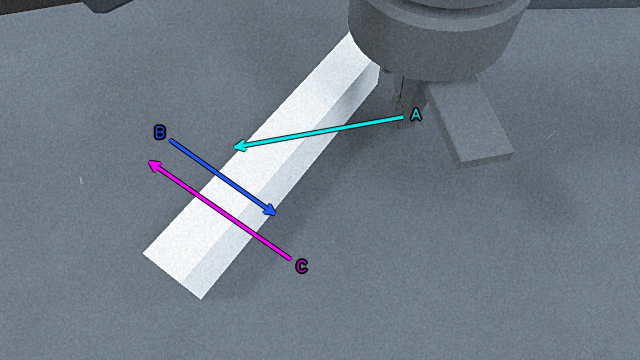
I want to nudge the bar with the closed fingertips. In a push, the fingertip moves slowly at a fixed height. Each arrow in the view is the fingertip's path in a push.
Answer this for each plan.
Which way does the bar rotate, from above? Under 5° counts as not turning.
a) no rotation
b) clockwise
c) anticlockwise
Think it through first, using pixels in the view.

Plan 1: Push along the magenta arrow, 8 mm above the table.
Center of mass: [282, 152]
Path: [289, 258] to [150, 162]
Looking along the push, its line passes 38 mm left of the center of mass.
Pushing on the left turns it clockwise.
Answer: b
